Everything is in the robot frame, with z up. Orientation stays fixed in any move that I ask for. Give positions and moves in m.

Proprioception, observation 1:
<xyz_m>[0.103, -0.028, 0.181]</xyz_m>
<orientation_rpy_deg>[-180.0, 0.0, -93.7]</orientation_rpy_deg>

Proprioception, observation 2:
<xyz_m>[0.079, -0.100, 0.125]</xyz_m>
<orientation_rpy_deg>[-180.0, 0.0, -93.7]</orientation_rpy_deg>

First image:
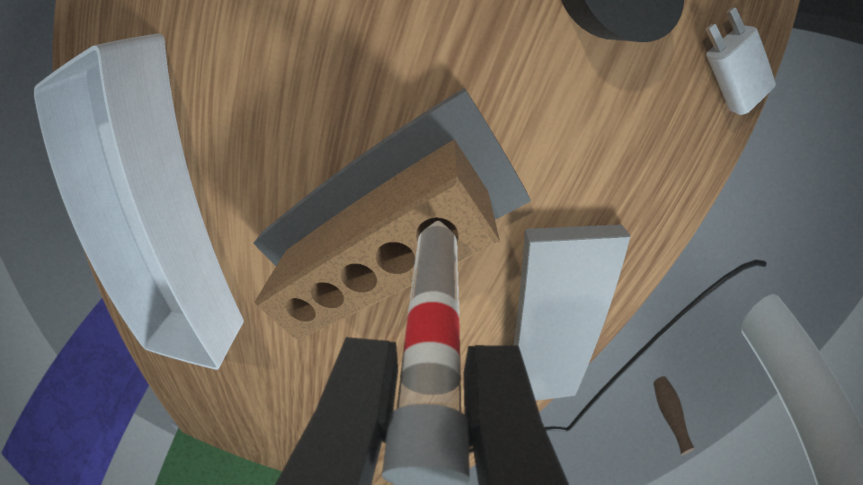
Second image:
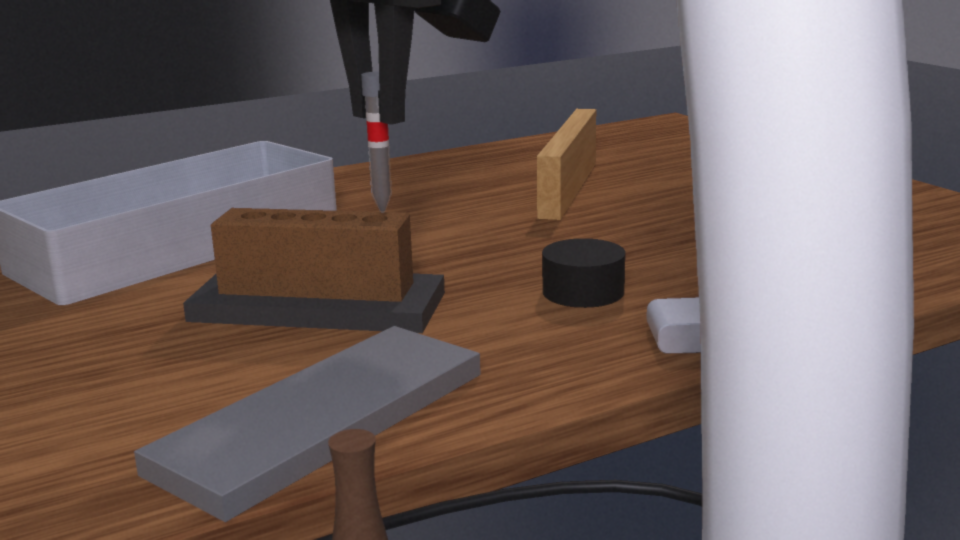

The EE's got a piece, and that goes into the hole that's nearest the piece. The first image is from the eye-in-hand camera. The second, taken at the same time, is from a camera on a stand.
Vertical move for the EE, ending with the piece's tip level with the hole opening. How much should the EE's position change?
[0.000, 0.000, -0.003]

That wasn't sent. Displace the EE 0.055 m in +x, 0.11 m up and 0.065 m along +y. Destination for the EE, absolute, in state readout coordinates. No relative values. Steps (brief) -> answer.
Now at [0.079, -0.100, 0.125]
Move by [0.055, 0.065, 0.110]
x: 0.079 + 0.055 = 0.134
y: -0.100 + 0.065 = -0.035
z: 0.125 + 0.110 = 0.235
Answer: [0.134, -0.035, 0.235]
